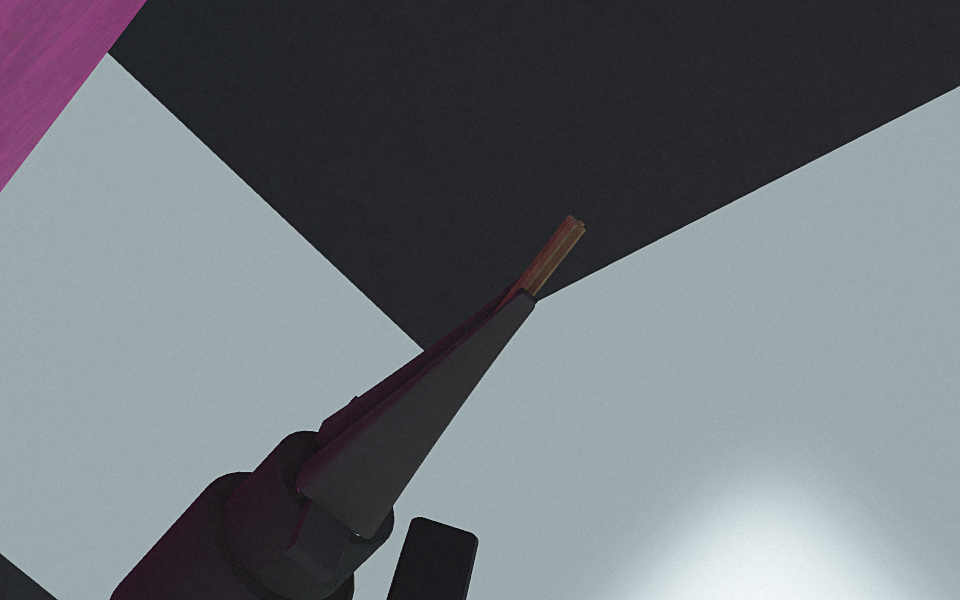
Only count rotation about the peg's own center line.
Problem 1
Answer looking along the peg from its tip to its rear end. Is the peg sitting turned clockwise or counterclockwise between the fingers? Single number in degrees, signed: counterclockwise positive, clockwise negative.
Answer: -31

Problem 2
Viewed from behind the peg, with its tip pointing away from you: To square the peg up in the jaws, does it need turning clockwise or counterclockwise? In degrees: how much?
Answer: 31 degrees clockwise

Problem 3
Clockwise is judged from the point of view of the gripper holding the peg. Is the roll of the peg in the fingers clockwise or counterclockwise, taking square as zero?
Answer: counterclockwise

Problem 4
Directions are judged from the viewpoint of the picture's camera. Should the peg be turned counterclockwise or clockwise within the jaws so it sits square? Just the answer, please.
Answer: counterclockwise
